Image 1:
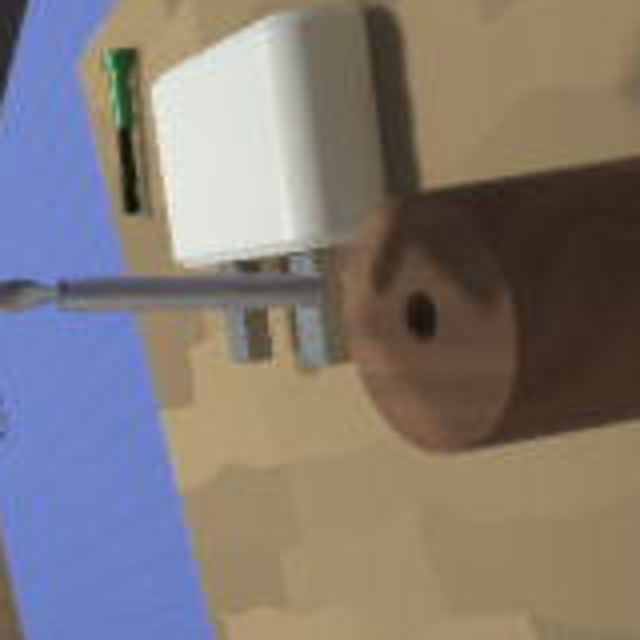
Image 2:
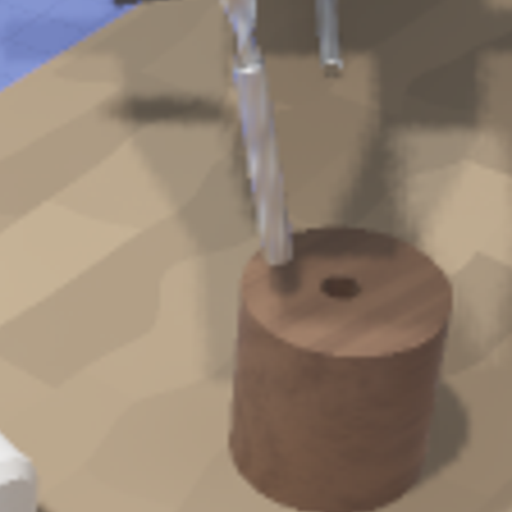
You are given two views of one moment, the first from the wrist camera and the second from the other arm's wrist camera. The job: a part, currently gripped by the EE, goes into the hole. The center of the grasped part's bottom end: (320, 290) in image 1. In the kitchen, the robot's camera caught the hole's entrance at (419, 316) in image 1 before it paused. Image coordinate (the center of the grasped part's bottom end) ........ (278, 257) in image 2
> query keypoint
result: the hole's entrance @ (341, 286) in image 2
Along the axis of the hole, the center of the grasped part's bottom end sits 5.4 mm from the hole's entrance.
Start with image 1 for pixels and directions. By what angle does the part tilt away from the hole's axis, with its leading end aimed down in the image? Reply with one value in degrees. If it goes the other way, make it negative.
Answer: 9

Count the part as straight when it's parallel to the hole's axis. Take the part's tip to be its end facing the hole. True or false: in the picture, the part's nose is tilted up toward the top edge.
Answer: False

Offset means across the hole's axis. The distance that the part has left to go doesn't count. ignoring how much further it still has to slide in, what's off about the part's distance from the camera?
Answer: it's too far

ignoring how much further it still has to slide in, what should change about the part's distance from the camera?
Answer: make it closer

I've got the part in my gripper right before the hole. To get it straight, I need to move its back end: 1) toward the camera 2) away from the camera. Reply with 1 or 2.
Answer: 1

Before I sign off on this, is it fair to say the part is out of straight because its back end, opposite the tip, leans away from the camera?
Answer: Yes

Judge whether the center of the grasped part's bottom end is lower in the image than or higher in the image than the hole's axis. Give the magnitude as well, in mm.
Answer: Higher, 4.2 mm

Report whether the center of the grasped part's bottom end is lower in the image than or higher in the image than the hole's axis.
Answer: Higher
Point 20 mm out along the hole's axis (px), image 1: (221, 350)
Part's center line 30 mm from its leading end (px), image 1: (24, 295)
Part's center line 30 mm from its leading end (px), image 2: (243, 32)
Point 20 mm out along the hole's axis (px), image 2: (358, 146)
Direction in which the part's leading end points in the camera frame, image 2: [0.20, 0.75, 0.62]
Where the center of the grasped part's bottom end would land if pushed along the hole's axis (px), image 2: (275, 293)
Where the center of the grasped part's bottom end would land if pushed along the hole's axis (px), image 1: (370, 281)
